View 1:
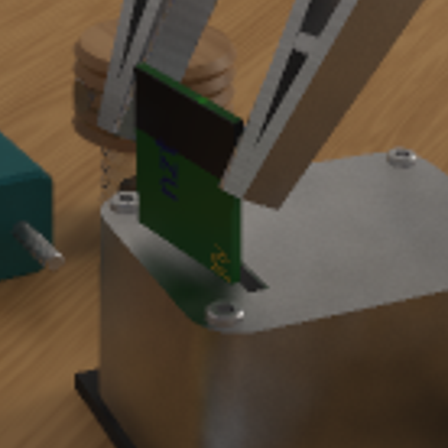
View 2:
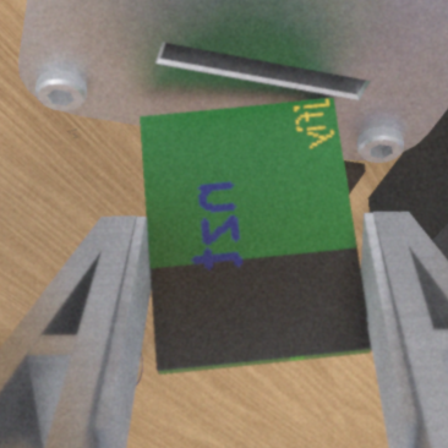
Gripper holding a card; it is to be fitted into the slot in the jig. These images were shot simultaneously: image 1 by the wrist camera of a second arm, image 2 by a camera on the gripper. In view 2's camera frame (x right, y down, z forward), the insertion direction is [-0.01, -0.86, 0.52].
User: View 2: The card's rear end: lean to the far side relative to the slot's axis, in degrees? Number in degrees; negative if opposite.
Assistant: 8

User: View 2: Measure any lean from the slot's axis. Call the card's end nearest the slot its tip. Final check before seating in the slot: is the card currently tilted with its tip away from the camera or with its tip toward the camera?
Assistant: It is tilted with its tip 8° toward the camera.
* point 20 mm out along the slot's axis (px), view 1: (231, 150)
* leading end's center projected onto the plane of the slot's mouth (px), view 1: (187, 257)
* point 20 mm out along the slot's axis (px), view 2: (268, 215)

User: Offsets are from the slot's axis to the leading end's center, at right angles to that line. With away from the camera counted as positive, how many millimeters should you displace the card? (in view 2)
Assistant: -5.7 mm
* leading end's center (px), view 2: (236, 110)

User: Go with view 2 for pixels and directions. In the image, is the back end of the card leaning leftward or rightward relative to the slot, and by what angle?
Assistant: Rightward, 5°

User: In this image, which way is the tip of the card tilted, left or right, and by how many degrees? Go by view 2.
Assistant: Left, 5 degrees
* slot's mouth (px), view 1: (225, 255)
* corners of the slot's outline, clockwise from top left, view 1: (187, 225), (203, 223), (266, 288), (249, 291)
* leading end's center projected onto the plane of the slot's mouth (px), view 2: (236, 101)

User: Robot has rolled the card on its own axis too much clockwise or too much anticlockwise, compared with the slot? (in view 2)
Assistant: anticlockwise
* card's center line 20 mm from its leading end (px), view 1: (187, 154)
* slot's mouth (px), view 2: (264, 72)
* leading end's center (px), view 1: (187, 250)
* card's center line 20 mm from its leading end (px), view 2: (253, 261)
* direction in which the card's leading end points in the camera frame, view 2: [-0.10, -0.92, 0.39]
